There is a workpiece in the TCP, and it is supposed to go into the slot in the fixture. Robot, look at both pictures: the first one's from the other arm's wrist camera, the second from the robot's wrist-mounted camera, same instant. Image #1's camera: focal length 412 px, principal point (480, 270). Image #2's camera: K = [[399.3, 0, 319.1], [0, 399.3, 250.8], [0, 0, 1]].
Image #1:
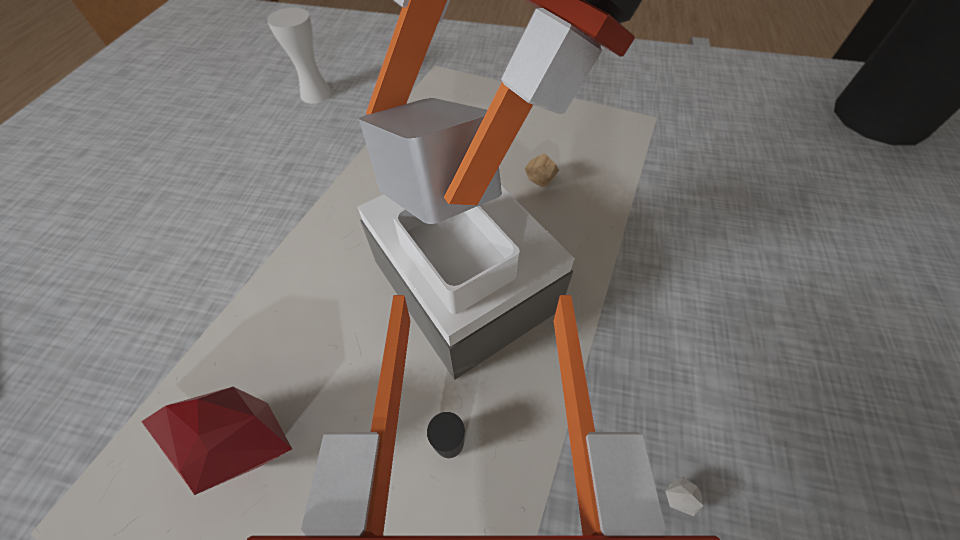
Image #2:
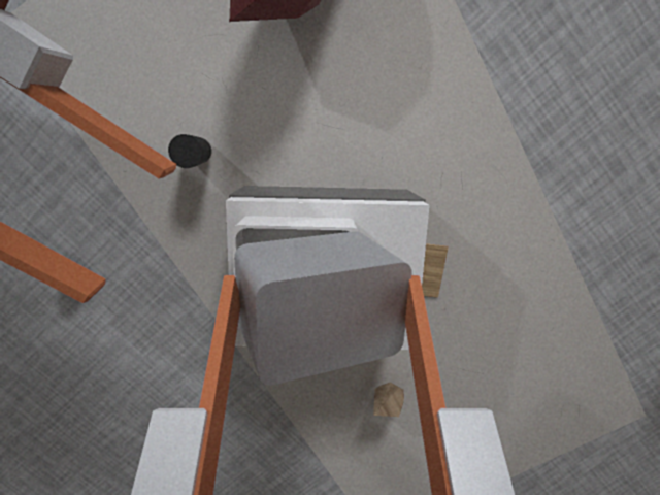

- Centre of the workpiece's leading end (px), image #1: (437, 191)
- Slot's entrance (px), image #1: (454, 232)
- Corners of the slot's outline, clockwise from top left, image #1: (394, 214), (456, 184), (518, 251), (451, 289)
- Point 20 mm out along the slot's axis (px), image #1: (451, 203)
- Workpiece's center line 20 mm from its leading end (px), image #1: (428, 145)
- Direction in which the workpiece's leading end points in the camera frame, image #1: [0.13, 0.82, 0.56]
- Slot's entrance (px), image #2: (295, 269)
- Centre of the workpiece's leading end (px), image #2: (303, 281)
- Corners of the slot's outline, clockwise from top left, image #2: (235, 227), (356, 230), (352, 308), (237, 306)
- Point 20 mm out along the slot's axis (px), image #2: (292, 284)
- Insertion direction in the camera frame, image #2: [0.00, -0.27, 0.96]
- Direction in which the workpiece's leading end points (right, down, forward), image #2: [-0.37, -0.35, 0.86]
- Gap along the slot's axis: 26.0 mm
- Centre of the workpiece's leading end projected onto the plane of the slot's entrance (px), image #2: (306, 261)
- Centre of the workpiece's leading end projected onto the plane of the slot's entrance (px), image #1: (442, 229)
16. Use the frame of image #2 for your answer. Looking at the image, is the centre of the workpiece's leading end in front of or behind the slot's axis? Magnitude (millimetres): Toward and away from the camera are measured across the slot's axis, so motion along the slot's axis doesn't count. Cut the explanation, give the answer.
4.4 mm in front
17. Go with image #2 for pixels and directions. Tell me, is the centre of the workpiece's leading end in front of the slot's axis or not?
Yes
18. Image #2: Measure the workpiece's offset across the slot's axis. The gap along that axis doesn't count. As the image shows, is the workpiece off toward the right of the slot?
Yes
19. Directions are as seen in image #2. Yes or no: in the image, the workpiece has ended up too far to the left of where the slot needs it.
No
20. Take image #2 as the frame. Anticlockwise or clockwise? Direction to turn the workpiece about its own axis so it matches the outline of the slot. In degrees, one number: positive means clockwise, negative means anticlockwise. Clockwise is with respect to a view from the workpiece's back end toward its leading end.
1
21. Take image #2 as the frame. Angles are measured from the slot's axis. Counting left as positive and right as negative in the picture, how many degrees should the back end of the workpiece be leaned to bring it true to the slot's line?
23°
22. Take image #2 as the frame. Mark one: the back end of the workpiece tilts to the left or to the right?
right
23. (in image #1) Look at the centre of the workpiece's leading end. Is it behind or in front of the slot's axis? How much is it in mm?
2.4 mm behind
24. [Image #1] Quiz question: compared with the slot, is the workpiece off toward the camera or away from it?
Away from it
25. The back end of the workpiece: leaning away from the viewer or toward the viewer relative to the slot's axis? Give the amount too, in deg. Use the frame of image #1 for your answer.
22 degrees away
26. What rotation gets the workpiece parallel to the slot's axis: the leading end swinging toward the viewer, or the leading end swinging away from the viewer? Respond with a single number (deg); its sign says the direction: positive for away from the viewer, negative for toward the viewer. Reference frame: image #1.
22
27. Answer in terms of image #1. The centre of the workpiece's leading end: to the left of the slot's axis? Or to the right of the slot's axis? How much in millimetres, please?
5.6 mm left
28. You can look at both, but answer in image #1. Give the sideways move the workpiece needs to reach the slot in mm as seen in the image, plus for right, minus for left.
+5.6 mm
